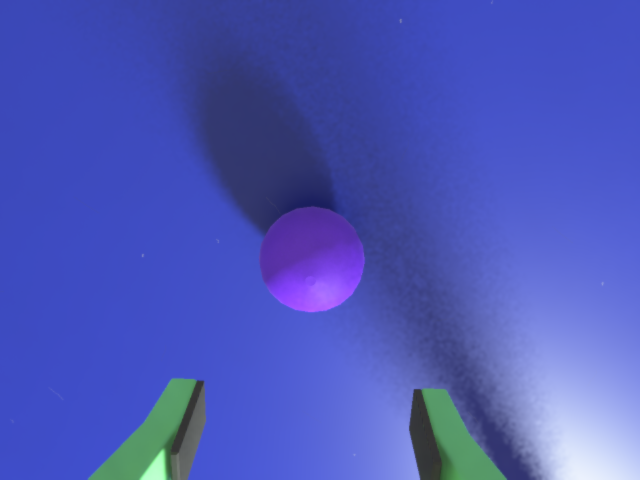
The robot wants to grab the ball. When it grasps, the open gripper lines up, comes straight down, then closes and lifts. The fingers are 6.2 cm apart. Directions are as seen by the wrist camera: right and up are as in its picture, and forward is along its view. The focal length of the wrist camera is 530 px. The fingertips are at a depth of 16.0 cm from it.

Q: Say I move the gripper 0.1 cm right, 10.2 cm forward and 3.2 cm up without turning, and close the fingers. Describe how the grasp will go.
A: It's held firmly, and lifts cleanly.
